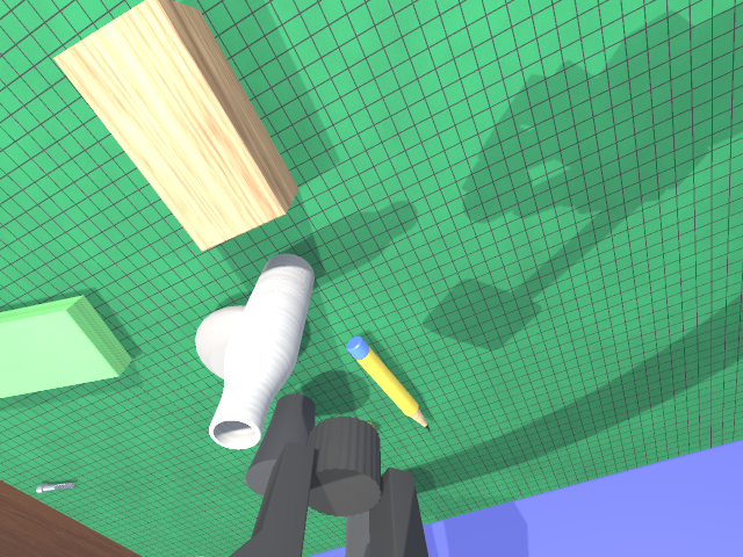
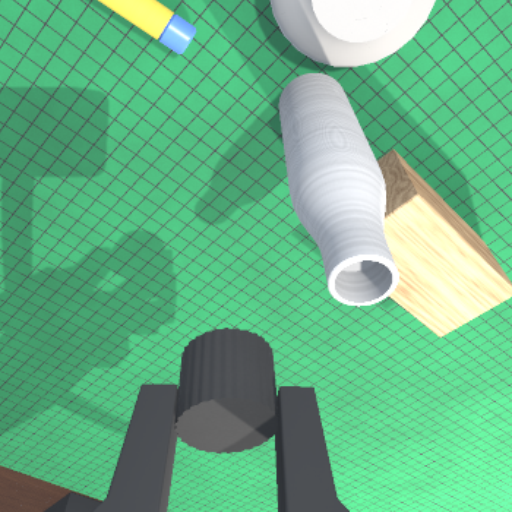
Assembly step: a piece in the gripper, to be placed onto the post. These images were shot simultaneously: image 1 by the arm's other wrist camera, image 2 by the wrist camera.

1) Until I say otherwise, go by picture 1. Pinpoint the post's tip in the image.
(234, 434)

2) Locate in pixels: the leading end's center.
(344, 440)

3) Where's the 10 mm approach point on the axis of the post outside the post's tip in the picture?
(226, 459)

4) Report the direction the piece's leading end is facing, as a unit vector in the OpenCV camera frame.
[0.00, -0.48, 0.88]

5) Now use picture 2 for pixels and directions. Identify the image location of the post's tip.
(363, 282)

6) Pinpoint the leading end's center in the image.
(227, 357)

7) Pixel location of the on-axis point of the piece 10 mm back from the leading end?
(227, 392)

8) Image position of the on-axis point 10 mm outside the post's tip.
(371, 311)

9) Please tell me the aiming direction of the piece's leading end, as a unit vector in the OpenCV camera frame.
[-0.07, -0.53, 0.84]

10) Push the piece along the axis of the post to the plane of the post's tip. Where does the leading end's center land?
(228, 334)

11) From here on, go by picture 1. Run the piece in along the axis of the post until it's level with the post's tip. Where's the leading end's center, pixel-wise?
(345, 422)

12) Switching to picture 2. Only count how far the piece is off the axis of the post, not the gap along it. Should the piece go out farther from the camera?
No

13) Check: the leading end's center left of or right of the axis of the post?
left

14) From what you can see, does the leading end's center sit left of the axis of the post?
yes

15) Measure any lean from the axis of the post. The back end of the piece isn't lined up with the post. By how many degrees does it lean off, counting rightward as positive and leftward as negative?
+2°

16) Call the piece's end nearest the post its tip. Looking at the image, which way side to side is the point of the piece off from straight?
Left

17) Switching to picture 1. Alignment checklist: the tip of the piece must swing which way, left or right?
left

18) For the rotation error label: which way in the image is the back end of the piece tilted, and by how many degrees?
Left, 2°

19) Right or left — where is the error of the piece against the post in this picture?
Right
